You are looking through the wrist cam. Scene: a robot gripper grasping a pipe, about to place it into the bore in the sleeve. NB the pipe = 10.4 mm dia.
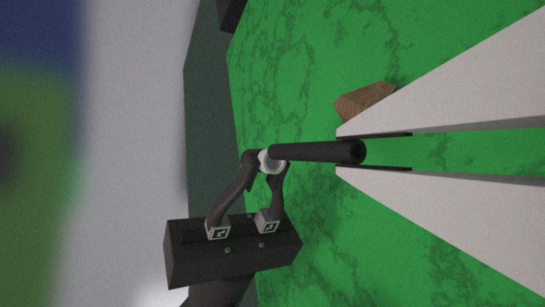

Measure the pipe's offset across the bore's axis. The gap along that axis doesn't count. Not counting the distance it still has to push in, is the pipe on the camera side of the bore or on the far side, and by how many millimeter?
On the camera side, 16 mm.

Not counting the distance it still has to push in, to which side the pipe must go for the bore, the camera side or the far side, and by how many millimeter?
To the far side, 16 mm.

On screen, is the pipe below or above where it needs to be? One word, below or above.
above

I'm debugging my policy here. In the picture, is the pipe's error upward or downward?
Upward

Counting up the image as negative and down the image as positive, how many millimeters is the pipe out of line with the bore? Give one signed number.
-7 mm
